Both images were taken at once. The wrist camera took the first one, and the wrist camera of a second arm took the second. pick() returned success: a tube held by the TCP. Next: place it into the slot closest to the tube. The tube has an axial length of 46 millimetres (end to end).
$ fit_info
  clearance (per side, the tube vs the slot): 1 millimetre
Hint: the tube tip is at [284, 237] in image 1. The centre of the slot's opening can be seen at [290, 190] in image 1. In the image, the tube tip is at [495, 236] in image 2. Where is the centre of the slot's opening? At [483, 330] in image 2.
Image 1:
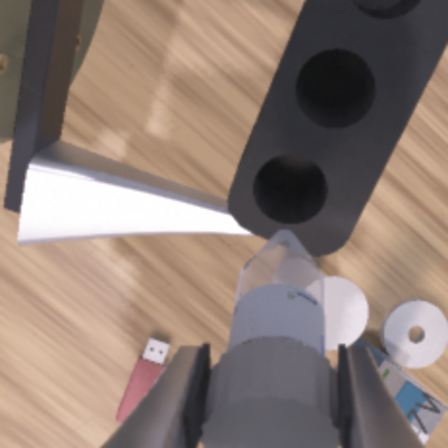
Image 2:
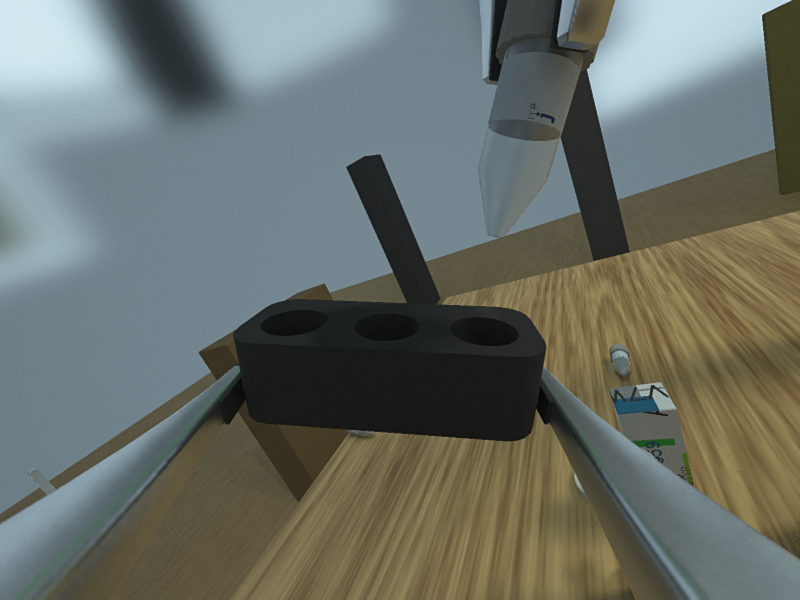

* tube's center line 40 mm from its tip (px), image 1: [272, 405]
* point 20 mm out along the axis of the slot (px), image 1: [286, 226]
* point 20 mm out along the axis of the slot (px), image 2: [491, 253]
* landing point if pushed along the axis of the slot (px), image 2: [486, 330]
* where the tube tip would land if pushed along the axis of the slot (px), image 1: [289, 192]

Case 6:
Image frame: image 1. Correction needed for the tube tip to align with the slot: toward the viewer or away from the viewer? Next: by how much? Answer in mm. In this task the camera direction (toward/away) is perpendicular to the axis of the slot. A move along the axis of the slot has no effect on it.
toward, 0.5 mm

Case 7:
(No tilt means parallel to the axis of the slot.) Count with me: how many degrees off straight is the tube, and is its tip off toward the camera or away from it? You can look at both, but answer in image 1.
11 degrees, toward the camera.
